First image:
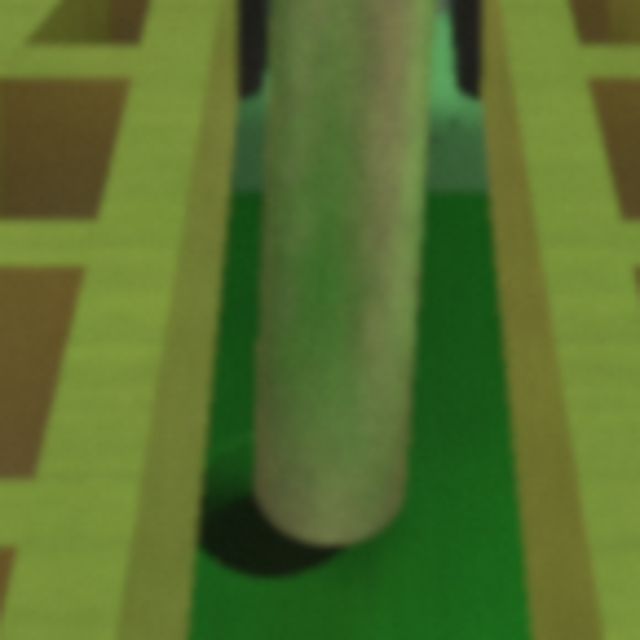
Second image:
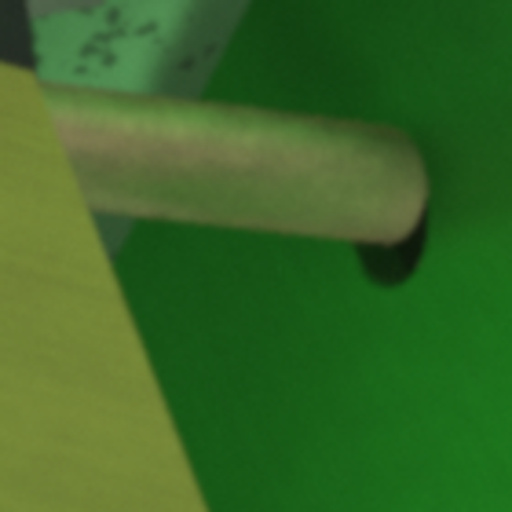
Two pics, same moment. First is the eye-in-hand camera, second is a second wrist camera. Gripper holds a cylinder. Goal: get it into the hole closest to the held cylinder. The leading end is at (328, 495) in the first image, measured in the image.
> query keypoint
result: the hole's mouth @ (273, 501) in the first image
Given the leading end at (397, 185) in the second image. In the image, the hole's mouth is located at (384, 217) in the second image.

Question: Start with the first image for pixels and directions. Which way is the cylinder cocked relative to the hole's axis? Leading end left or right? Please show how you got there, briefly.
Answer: Leading end at (328, 495)
30 mm back along its center line: (347, 128)
If it were straight, that would be at (326, 129)
The difference has a component of 20.7 px right
At about 16.81 px/mm, that's 20.7 / 16.81 = 1.2 mm
Its rear end leans asin(1.2 / 30) = 2° that way, so its leading end points left
=> left
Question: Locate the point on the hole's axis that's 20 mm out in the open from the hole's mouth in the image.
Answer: (268, 263)
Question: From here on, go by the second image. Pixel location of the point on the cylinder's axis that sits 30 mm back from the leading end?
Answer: (105, 150)
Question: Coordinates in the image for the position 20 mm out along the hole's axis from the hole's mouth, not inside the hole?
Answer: (190, 204)
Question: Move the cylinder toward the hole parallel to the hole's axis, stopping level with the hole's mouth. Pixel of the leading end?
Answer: (400, 185)
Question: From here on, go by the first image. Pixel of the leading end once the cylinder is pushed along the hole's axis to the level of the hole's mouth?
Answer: (328, 499)
